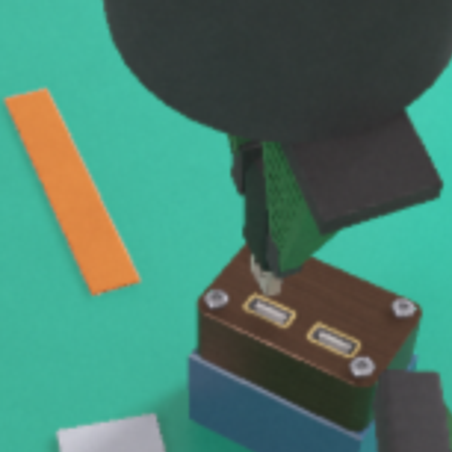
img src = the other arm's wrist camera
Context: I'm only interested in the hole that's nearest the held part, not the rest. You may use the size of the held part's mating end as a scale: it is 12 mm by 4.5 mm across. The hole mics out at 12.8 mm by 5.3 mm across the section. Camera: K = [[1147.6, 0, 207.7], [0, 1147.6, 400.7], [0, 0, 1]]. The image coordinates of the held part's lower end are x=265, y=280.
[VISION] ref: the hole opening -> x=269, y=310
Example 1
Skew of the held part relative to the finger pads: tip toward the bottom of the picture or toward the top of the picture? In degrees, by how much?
Hard to tell from this view: probably between 5.0° down and 37.0° down. I'd look again from closer, or from another side.
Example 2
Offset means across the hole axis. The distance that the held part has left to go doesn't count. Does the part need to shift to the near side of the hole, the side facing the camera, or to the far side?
near
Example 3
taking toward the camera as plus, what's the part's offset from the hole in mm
-4.6 mm
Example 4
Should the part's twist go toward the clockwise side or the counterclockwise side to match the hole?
counterclockwise
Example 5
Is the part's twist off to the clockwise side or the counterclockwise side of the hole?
clockwise
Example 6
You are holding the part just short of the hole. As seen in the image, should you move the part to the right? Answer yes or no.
Yes
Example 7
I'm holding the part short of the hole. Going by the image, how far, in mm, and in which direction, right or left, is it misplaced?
1.8 mm, left
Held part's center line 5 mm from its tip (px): x=266, y=268
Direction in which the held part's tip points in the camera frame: [-0.01, 0.61, 0.79]
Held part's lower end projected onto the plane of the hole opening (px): x=264, y=298
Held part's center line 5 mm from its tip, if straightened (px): x=266, y=268
